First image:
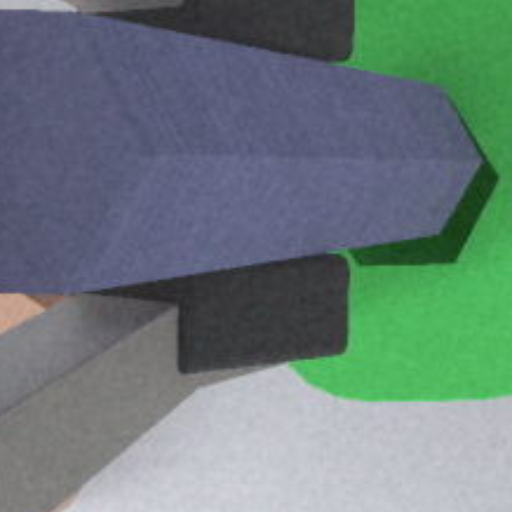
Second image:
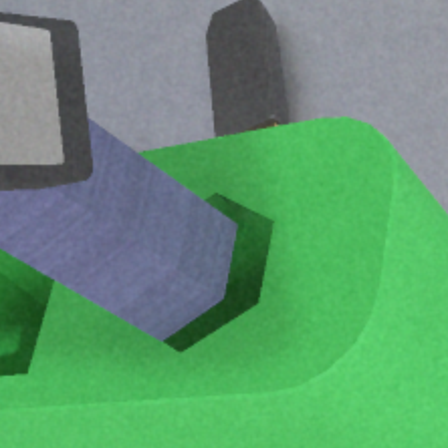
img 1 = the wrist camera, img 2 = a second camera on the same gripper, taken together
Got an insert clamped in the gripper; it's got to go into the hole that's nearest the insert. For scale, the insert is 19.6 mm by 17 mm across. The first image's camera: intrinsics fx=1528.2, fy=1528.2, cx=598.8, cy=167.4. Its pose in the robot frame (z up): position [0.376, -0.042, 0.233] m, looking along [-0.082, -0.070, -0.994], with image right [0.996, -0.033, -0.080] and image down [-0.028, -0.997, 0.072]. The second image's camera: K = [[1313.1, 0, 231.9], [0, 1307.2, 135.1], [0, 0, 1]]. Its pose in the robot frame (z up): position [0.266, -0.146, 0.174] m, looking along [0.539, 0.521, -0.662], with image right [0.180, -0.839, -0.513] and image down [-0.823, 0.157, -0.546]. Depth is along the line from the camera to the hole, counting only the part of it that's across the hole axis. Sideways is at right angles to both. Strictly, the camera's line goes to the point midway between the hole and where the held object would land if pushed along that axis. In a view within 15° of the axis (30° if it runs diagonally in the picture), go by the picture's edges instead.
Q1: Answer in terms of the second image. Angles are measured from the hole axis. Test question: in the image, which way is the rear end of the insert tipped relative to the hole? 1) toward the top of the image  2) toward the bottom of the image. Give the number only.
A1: 2

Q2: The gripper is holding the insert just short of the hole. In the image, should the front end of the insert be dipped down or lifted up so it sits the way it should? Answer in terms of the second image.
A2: down

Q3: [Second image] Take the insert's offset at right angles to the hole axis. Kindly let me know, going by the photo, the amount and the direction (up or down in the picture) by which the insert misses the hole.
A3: Down, 2 mm

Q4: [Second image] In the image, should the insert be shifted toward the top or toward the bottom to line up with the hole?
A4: Toward the top

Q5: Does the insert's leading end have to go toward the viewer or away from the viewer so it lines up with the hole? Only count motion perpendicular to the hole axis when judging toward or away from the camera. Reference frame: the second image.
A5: Toward
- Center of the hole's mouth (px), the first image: (402, 180)
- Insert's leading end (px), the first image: (399, 159)
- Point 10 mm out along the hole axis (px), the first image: (383, 188)
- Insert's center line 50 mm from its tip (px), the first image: (225, 155)
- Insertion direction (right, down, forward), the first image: [0.08, -0.07, 0.99]
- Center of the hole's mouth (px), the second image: (198, 269)
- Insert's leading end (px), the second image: (176, 267)
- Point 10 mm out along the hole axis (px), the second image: (154, 230)
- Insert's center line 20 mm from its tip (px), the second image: (69, 198)
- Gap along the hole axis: 1 mm
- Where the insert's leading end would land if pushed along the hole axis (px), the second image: (181, 272)
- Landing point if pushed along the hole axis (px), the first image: (401, 158)
